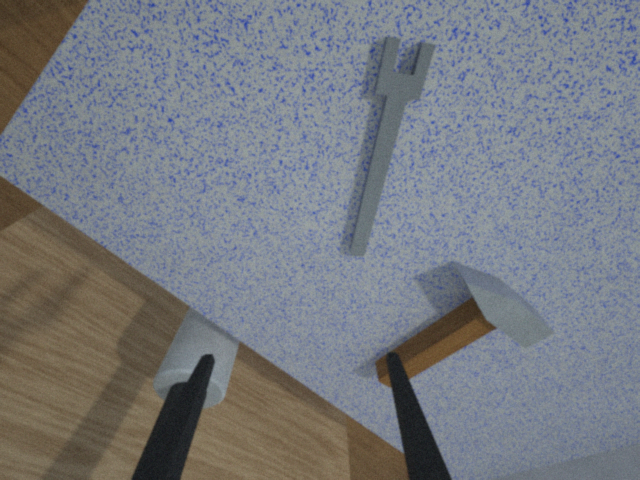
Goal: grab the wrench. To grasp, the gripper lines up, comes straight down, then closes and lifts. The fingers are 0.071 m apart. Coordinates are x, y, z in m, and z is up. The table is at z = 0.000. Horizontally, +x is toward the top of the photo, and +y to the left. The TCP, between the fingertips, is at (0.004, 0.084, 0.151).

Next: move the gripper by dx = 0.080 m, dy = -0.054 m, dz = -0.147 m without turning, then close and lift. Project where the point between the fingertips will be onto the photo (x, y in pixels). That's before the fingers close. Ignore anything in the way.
(388, 92)

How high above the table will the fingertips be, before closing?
0.004 m

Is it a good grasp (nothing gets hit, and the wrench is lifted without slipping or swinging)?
Yes.
